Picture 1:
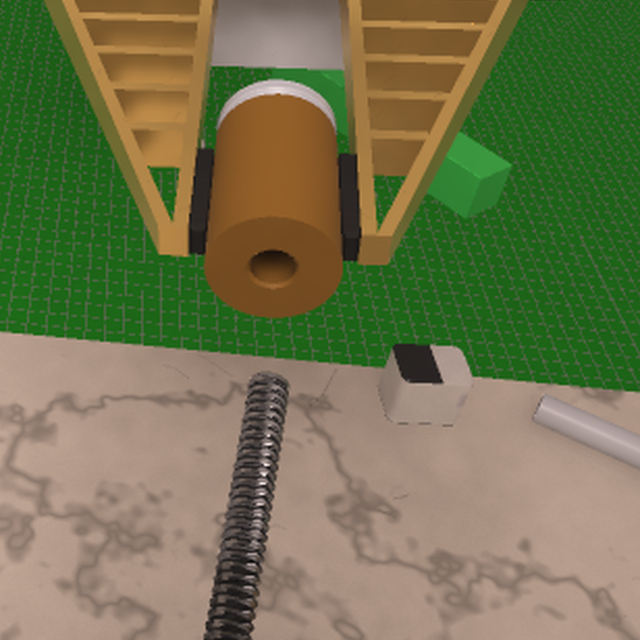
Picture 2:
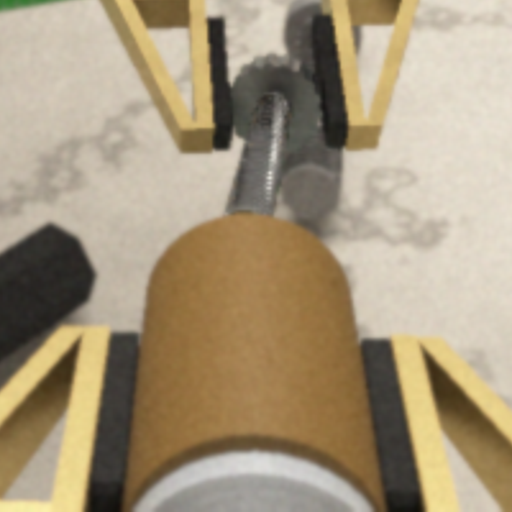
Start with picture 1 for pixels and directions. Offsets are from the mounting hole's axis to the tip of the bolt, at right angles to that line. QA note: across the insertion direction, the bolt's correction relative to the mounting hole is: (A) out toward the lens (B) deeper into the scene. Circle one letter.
A

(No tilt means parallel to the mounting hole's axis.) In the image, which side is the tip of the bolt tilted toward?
Right

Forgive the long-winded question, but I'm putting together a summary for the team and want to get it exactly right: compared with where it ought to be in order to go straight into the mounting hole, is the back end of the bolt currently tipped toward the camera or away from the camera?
Away

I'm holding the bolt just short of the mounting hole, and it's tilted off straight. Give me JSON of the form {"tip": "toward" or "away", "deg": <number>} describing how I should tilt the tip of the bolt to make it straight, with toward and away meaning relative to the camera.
{"tip": "away", "deg": 7}

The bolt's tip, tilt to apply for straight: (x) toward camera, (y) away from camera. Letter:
y
